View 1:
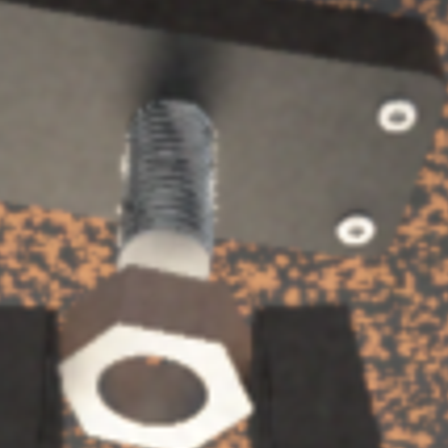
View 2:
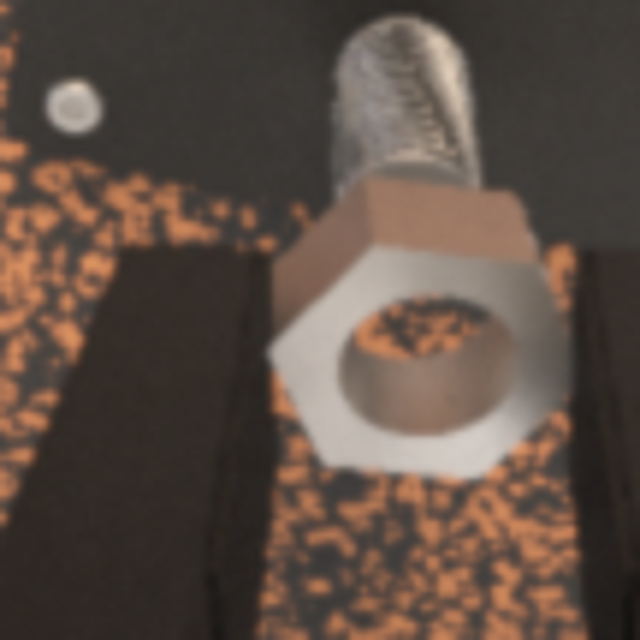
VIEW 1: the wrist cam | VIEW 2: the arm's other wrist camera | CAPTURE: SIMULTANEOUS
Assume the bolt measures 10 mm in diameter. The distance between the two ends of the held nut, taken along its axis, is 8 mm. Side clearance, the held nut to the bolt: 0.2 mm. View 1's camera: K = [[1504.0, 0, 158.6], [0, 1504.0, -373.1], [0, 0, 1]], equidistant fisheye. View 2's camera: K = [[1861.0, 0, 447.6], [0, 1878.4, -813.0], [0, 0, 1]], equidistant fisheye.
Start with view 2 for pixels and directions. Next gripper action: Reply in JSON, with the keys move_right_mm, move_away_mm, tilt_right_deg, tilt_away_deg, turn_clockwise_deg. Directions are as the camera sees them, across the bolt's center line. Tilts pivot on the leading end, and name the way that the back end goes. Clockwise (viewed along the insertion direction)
{"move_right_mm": 0.0, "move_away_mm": -0.1, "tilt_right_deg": -4, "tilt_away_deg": 0, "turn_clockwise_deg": 0}
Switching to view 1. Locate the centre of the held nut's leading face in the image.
(161, 327)
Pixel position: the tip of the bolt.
(164, 264)
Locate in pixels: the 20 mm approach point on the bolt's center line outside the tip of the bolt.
(158, 411)
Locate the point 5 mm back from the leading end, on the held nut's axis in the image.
(156, 364)
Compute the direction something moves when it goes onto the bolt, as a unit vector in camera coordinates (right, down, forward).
[0.03, -0.33, 0.94]
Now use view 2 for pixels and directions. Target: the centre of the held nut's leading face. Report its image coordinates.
(413, 291)
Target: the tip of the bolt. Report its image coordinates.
(409, 217)
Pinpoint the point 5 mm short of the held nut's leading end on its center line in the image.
(422, 335)
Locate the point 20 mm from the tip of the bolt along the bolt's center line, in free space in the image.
(419, 391)
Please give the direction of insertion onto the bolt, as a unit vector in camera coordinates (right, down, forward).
[-0.05, 0.01, 1.00]
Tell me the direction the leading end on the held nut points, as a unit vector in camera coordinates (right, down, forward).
[-0.11, 0.01, 0.99]
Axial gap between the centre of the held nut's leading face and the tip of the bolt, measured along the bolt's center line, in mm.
9 mm
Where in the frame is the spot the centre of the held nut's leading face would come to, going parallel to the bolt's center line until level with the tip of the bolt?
(409, 217)
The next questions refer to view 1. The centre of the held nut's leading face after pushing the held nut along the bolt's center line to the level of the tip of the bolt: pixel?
(164, 264)
